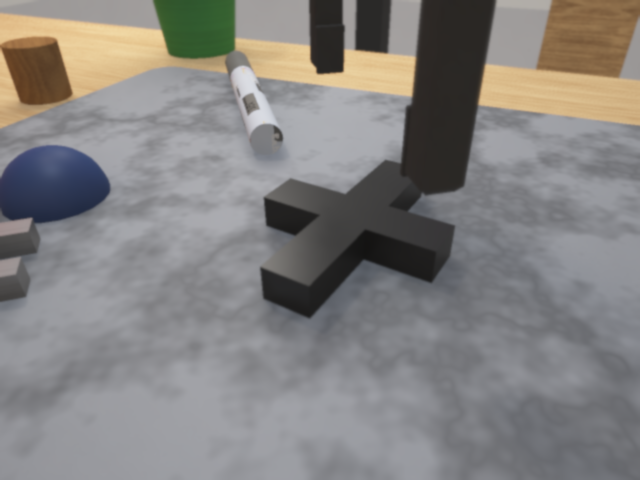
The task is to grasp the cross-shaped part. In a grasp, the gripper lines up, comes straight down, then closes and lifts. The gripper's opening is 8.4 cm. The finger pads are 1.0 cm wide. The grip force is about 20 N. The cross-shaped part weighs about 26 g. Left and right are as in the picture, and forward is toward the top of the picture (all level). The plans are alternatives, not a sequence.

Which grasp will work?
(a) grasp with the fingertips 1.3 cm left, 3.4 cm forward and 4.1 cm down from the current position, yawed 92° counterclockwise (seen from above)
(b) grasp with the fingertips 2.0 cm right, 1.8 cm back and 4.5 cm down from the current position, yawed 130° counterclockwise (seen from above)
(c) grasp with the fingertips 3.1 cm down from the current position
(b)

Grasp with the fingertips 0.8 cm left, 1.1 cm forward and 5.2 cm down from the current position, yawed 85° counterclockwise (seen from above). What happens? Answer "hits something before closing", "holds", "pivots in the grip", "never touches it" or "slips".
hits something before closing

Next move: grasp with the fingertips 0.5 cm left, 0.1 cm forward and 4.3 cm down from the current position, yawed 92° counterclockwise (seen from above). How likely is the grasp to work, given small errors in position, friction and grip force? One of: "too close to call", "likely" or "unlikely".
likely

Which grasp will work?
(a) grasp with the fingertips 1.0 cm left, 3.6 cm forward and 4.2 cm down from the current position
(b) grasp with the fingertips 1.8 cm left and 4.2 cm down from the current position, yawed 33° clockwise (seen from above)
(b)

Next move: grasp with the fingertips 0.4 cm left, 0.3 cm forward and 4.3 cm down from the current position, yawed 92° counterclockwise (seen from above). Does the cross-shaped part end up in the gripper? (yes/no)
yes
